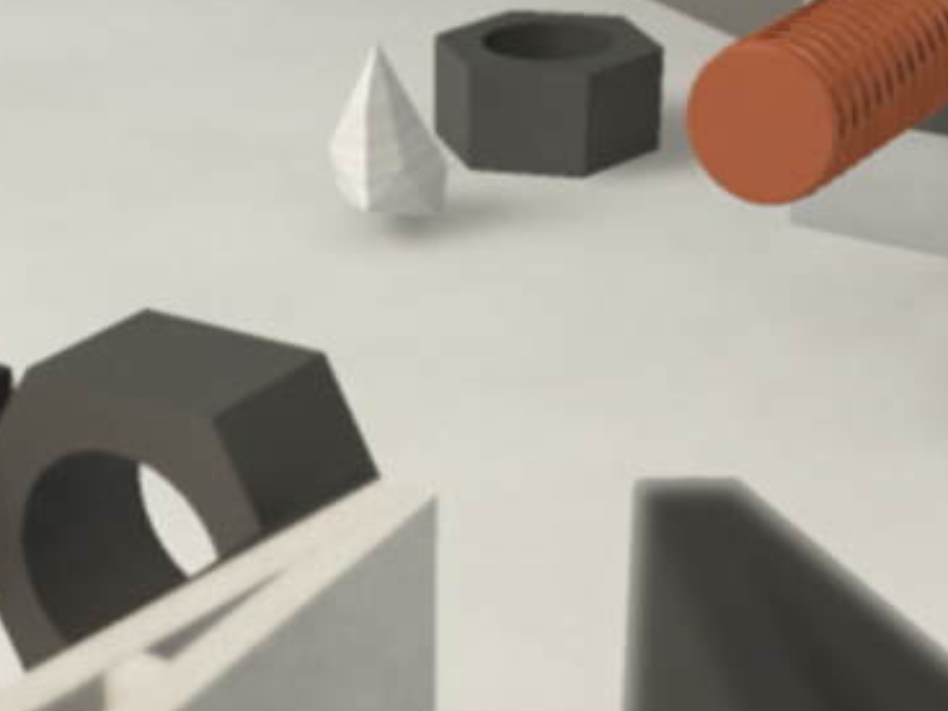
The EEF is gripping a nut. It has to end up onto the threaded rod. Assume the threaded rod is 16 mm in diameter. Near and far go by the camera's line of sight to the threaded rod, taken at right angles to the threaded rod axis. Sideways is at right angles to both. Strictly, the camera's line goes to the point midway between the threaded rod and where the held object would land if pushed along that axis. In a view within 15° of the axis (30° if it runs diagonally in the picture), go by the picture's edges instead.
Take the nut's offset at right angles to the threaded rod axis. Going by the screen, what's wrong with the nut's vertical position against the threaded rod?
It's low

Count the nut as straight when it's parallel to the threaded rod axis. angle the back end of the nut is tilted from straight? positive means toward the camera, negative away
+4°

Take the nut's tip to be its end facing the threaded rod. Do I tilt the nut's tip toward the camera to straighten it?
Yes.

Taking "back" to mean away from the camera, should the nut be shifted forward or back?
forward

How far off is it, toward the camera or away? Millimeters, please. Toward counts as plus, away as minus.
-2.5 mm
